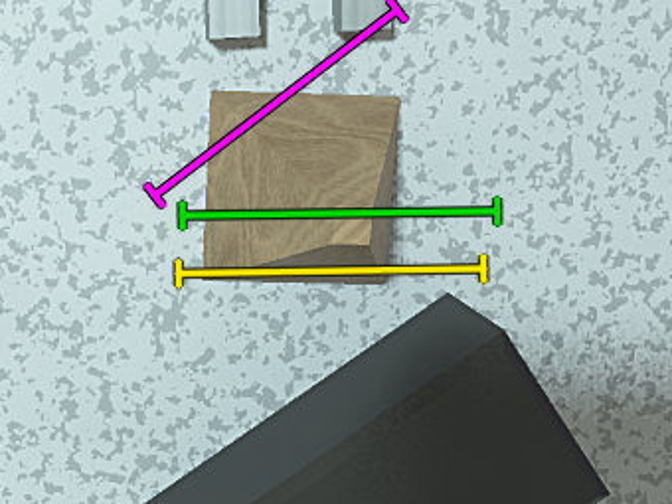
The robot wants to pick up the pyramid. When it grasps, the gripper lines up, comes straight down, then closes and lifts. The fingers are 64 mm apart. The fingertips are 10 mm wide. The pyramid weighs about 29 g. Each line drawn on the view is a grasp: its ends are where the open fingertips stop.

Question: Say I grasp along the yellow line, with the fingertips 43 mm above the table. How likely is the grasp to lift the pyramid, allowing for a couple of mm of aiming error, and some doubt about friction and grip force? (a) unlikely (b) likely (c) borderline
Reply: b
